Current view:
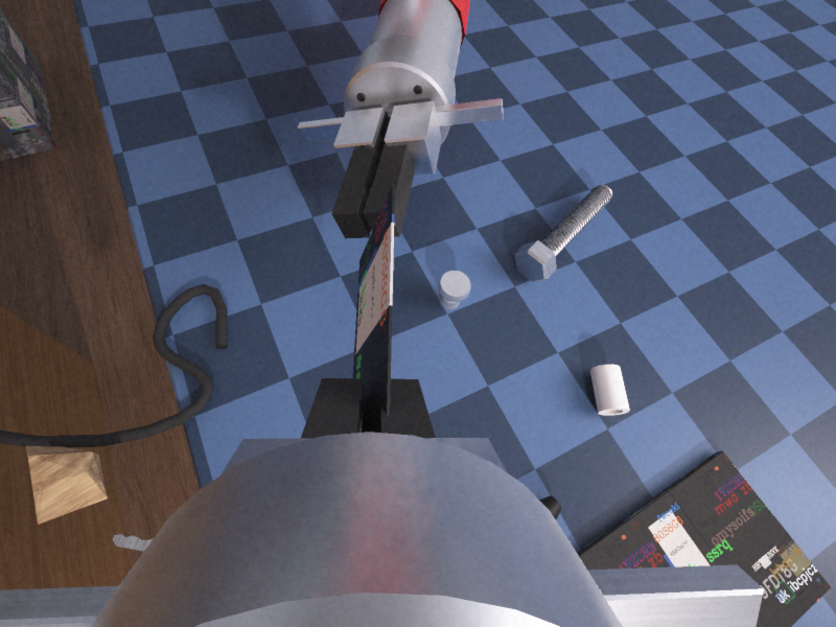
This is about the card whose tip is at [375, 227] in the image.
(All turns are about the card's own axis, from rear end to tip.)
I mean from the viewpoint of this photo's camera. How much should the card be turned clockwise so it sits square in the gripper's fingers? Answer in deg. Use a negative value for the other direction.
-12.8

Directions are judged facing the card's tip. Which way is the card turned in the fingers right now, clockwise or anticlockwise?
Anticlockwise

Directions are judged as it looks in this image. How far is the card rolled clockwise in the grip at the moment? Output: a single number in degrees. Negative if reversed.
12.8
